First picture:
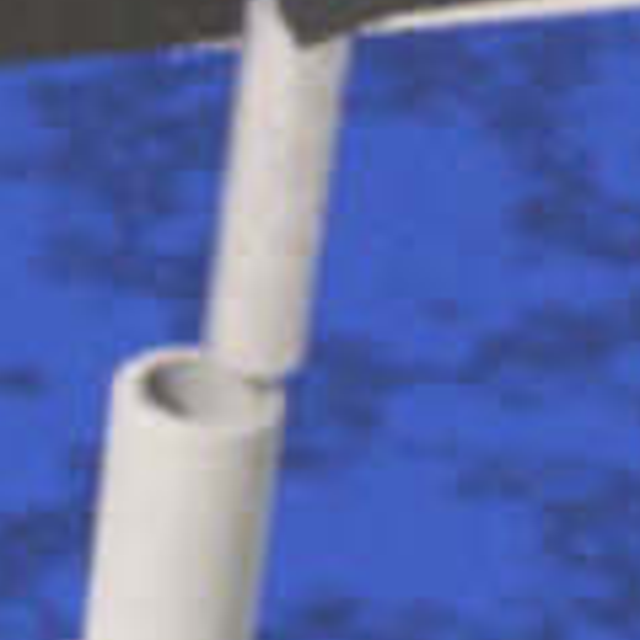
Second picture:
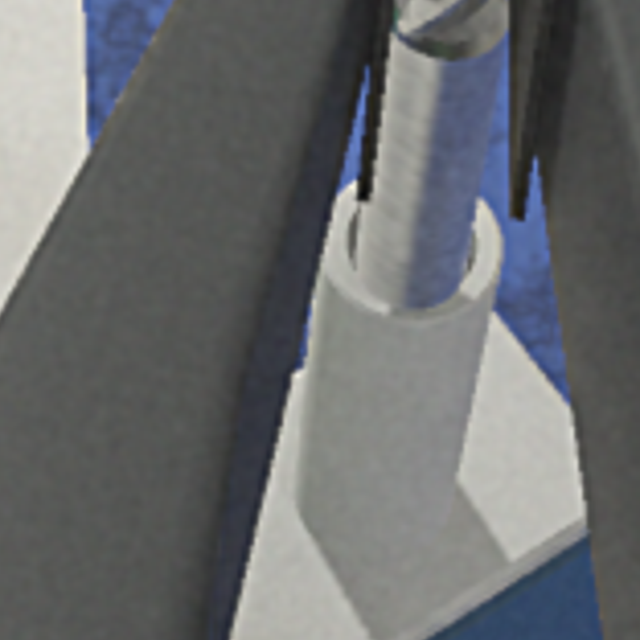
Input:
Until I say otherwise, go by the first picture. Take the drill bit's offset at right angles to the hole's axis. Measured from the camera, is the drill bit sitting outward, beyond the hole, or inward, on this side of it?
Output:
Outward
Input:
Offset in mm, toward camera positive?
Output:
-1.1 mm
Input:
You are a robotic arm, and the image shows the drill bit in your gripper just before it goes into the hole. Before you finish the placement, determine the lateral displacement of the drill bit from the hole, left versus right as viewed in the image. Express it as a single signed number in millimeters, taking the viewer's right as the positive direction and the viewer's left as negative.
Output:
+4.2 mm
